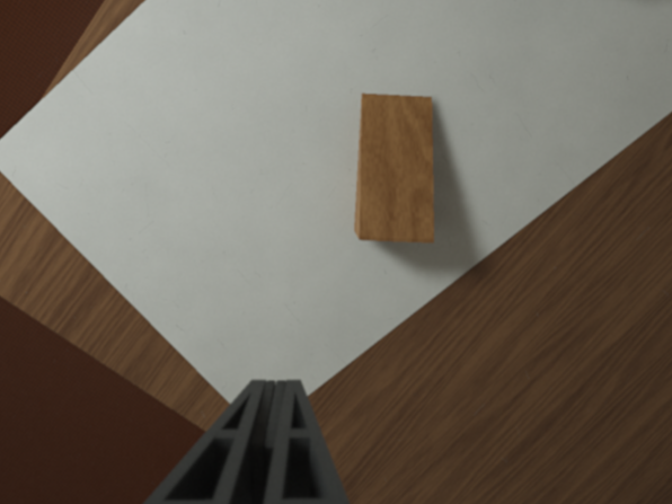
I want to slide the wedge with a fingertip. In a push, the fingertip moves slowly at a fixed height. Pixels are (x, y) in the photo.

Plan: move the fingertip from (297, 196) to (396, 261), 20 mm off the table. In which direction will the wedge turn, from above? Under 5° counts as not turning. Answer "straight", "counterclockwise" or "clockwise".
counterclockwise
